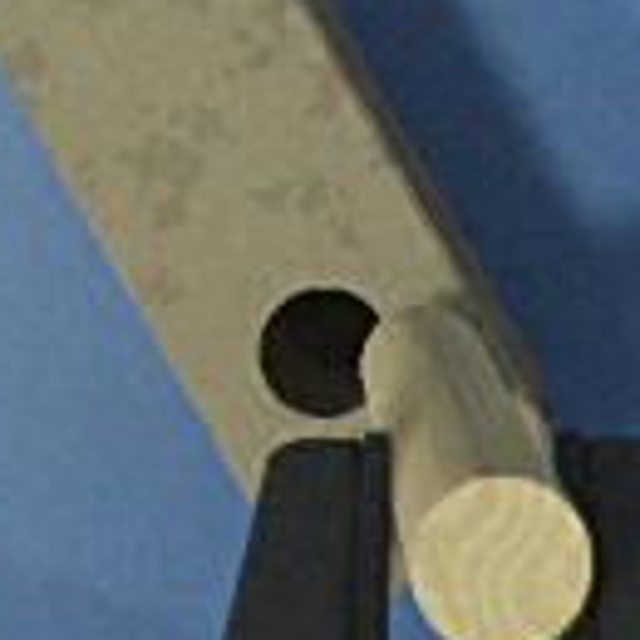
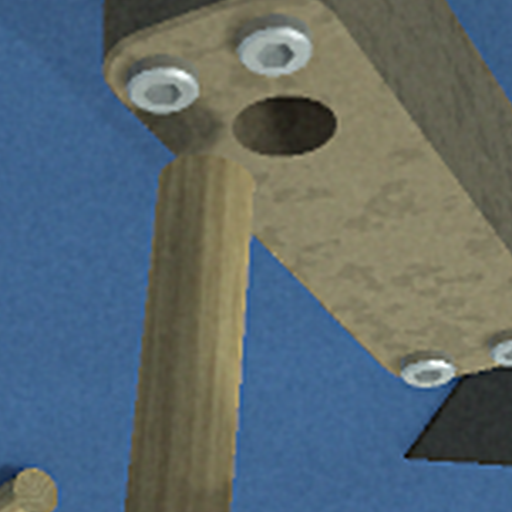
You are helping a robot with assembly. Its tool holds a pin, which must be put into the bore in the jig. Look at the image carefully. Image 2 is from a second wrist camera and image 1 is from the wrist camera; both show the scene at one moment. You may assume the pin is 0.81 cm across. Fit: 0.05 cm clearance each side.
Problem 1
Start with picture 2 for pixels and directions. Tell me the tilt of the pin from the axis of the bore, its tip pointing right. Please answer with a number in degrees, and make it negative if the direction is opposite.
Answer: 5.0
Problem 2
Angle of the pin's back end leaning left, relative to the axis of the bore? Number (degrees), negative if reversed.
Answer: 5.0
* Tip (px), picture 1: x=423, y=365
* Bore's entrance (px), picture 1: x=324, y=352
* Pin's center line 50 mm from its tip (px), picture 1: x=498, y=559
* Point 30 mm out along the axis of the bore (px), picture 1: x=291, y=443
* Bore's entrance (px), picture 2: x=284, y=127
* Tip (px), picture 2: x=206, y=182
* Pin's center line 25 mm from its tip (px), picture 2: x=182, y=451
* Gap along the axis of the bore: 5.6 mm
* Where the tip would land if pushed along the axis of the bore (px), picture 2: x=205, y=127
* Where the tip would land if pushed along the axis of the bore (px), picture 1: x=425, y=351
